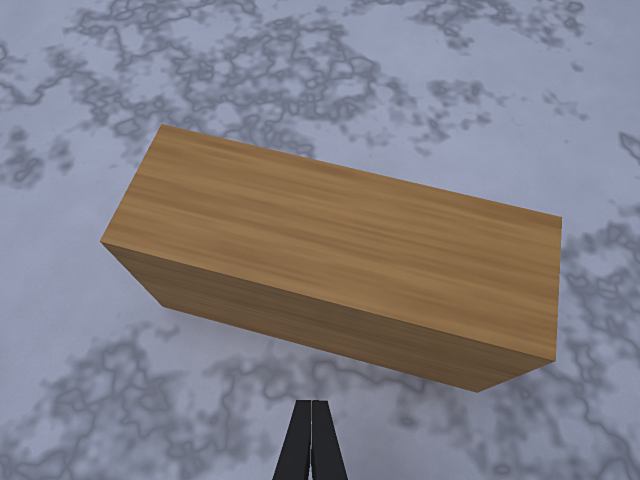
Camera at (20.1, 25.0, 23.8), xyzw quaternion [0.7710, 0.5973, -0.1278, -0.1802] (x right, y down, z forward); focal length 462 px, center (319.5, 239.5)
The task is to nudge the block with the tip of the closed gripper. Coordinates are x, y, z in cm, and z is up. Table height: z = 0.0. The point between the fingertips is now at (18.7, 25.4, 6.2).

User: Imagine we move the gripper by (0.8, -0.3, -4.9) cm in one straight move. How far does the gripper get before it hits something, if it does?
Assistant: All the way
